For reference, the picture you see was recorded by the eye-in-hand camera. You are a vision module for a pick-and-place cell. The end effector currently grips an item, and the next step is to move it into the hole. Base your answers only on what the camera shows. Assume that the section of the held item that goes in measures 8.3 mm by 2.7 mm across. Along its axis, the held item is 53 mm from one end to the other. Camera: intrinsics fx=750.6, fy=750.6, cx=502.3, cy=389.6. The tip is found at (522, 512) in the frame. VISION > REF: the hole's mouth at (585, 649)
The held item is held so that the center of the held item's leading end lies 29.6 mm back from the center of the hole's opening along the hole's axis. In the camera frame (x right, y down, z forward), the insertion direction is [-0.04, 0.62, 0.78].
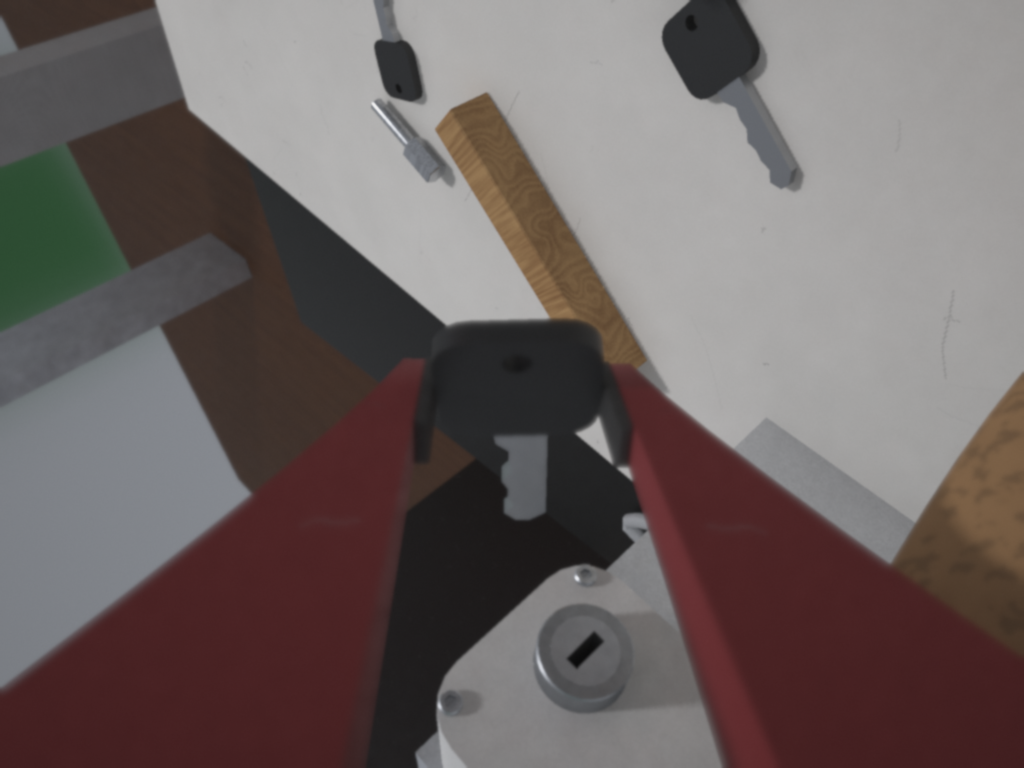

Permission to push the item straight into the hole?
No. Swing the item's tail end 3° right and 5° farther from the camera, pivoting on its tip. Roll it 44° counterclockwise, as seen from its tail end. Shift the item 17.5 mm right and 10.7 mm closer to the camera. Then slide it straight in.
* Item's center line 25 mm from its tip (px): (520, 444)
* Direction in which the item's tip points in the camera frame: [0.04, 0.57, 0.82]
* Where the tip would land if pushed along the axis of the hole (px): (514, 581)
